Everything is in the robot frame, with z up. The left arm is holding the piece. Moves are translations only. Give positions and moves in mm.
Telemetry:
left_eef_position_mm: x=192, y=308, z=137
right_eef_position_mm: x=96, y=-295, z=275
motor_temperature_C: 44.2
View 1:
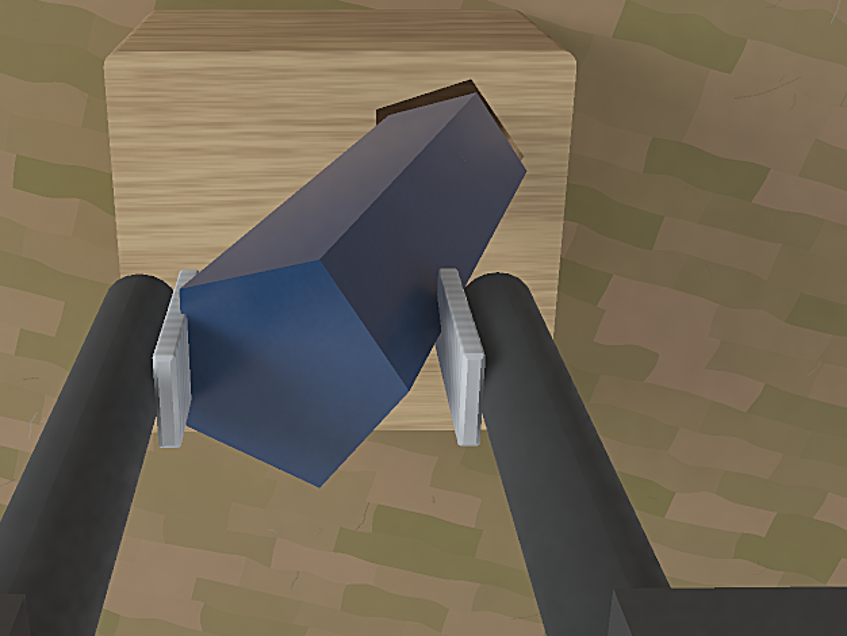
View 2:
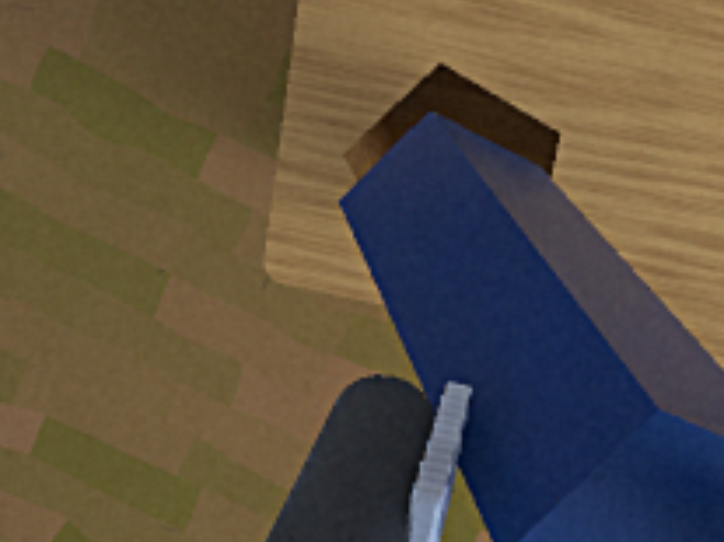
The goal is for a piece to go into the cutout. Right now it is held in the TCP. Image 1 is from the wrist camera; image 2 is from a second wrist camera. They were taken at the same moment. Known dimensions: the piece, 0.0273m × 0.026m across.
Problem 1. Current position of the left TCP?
x=192, y=308, z=137
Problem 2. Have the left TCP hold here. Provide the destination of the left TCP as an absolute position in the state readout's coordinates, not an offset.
x=192, y=308, z=137
